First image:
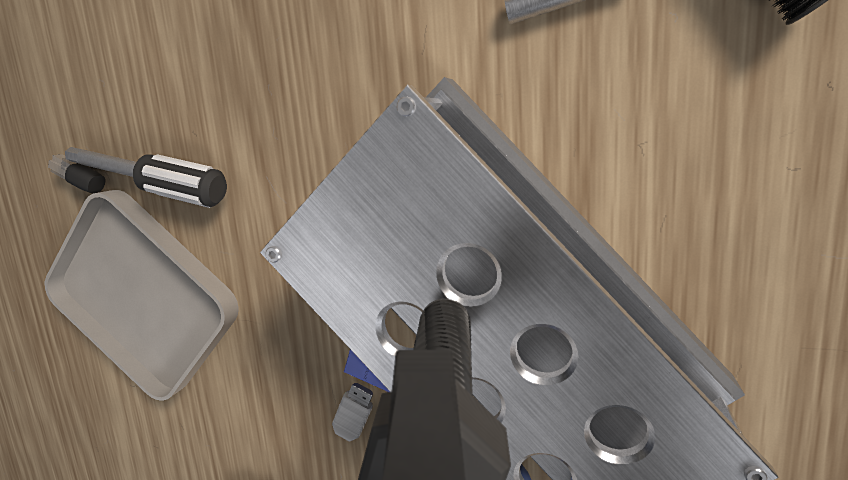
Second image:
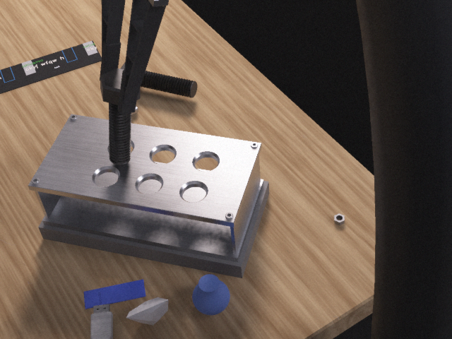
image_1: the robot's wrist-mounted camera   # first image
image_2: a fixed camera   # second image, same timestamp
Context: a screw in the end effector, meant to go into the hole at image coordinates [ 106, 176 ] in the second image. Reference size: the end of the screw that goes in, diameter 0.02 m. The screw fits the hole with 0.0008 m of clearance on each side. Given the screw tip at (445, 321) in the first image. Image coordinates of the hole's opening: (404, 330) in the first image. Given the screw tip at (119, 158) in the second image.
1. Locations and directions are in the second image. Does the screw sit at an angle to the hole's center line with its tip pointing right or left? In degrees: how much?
Left, 11°

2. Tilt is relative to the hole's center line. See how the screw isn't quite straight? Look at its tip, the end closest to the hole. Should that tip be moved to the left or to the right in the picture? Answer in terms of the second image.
Right

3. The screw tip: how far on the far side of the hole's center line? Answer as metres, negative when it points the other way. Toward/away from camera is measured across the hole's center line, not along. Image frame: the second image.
0.0123

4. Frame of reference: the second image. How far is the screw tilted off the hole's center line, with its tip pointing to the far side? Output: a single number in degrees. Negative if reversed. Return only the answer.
-3

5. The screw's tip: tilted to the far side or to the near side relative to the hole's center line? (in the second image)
Near side
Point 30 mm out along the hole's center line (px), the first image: (378, 365)
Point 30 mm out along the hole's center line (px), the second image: (99, 153)
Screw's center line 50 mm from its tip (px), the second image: (120, 115)
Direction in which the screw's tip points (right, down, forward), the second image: [-0.10, 0.74, 0.67]
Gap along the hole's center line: 0.0052 m
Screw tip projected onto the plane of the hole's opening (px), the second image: (120, 162)
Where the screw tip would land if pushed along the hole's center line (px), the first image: (448, 315)

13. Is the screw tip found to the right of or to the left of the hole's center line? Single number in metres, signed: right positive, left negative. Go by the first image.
0.0185

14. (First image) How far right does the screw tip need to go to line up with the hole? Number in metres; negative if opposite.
-0.0185
